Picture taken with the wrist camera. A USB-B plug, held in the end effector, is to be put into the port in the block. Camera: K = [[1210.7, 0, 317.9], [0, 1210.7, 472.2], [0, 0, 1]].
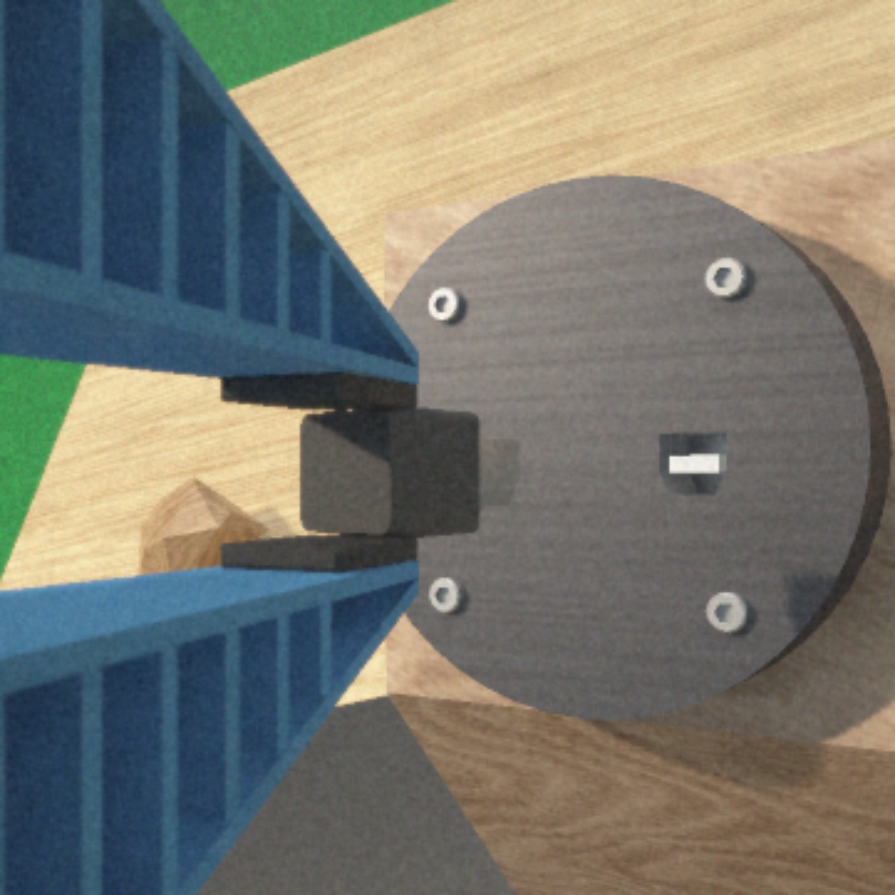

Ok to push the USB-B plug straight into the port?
Not yet. Move the USB-B plug 1 mm toward the top of the picture and 12 mm nearer to the camera. Then slide it straight in.

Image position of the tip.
[487, 472]

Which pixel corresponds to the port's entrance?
[692, 463]

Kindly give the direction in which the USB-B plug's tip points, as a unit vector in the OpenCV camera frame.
[0.57, 0.00, 0.82]

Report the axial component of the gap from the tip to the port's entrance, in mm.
34

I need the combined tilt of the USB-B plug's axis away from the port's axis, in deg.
0
